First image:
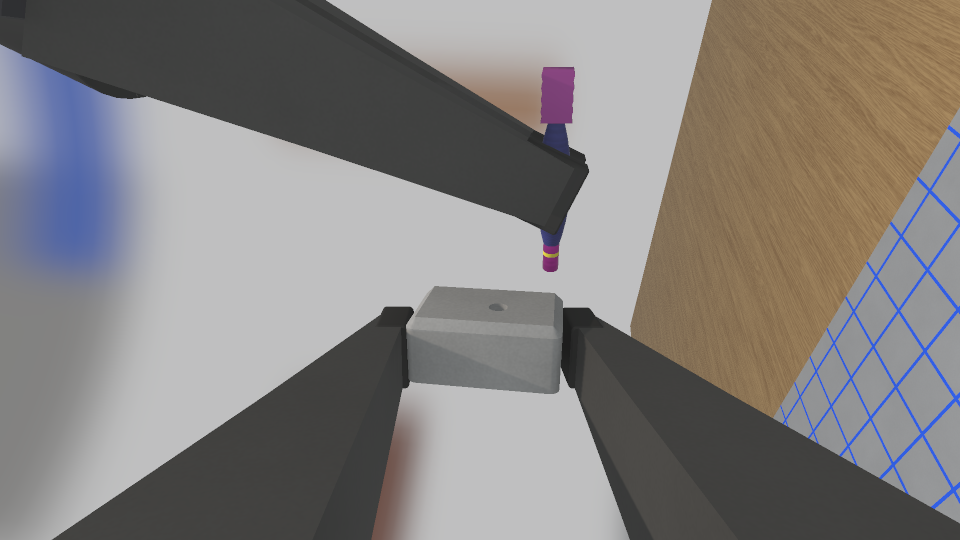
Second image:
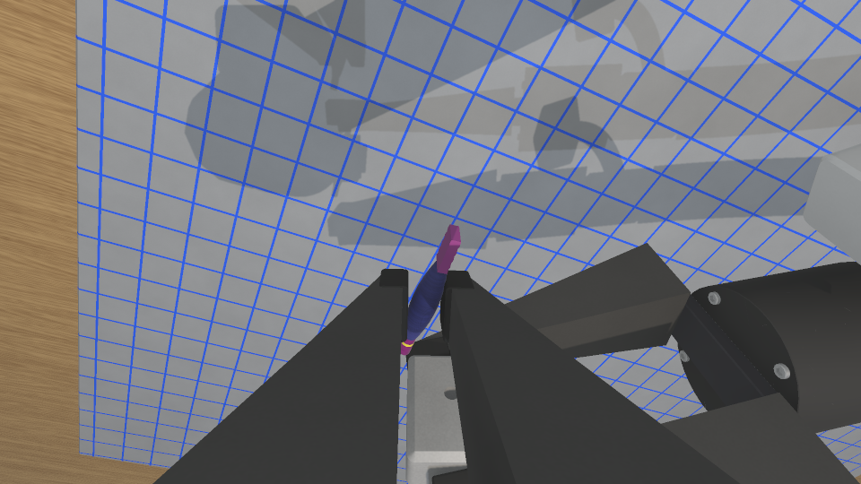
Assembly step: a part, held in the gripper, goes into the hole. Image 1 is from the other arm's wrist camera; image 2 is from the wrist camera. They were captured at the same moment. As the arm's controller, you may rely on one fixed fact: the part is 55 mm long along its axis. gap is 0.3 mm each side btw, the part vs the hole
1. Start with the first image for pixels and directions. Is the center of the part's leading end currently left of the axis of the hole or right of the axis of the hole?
Right
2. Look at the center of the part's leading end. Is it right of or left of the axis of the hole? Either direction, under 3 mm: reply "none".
Right
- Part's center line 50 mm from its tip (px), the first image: [557, 89]
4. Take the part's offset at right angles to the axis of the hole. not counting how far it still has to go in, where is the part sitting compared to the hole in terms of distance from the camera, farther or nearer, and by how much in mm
farther, 15.8 mm
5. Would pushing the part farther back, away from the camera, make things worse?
Yes
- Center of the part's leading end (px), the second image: [403, 350]
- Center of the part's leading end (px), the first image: [550, 268]
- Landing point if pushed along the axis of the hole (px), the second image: [403, 360]
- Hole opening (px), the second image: [451, 393]
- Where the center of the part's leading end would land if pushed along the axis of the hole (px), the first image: [549, 287]
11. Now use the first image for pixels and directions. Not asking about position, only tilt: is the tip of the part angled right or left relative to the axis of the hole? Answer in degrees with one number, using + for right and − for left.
1
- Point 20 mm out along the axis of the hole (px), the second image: [457, 356]
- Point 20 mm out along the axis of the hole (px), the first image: [499, 234]
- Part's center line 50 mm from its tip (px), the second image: [449, 245]
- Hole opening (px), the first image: [498, 307]
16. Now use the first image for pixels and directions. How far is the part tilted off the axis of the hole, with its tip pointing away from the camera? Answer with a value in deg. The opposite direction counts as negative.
14
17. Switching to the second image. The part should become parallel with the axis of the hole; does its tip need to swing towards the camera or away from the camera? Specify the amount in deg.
Away, 1°
